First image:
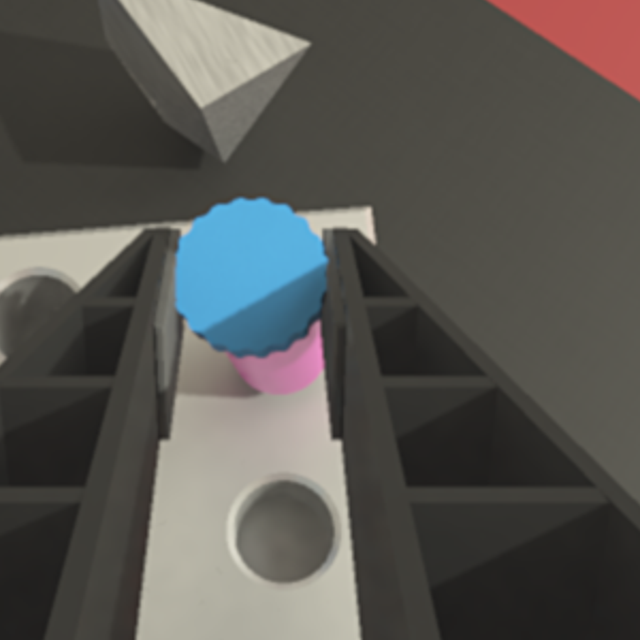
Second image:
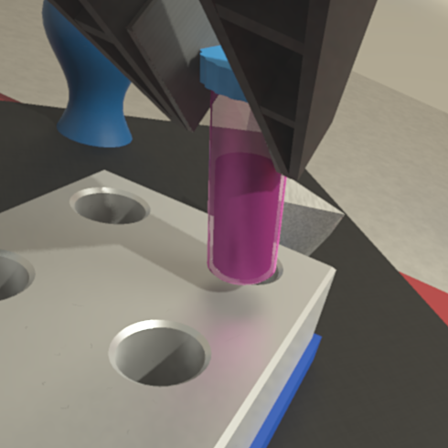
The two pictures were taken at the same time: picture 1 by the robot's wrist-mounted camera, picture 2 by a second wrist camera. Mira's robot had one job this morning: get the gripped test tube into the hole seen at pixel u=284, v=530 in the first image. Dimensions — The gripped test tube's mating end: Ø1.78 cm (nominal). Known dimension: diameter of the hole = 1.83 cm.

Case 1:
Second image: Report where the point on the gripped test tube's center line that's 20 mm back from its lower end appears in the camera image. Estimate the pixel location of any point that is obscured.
[246, 201]
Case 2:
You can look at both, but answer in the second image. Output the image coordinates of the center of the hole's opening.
[162, 351]
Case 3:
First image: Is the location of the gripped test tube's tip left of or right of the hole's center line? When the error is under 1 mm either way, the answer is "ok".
ok
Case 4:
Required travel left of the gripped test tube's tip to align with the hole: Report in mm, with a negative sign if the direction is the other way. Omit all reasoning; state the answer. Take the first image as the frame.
-1
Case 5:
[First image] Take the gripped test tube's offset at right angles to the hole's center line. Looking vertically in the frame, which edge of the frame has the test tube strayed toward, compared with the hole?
The top edge
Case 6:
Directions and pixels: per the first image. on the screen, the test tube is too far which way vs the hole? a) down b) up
b
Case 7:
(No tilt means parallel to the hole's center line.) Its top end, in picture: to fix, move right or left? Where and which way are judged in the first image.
right
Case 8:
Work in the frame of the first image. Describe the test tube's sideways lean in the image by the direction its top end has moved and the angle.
Left, 6°
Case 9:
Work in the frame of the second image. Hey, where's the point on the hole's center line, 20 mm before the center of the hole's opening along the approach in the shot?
[172, 280]
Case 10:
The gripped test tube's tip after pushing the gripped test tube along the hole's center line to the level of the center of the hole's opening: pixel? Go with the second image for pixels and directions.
[237, 284]
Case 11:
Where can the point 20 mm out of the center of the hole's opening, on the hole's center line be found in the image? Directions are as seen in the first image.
[286, 516]
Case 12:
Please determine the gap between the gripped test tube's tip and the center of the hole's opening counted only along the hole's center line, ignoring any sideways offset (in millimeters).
6
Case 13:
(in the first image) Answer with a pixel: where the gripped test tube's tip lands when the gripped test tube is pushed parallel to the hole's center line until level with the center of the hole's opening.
[279, 356]
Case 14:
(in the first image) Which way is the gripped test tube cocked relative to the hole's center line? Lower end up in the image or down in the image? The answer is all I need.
Up
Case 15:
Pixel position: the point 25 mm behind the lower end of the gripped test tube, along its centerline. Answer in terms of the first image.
[267, 317]
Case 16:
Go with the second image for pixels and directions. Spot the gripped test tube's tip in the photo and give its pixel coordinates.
[241, 266]
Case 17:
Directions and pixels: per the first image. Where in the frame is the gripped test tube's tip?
[280, 347]
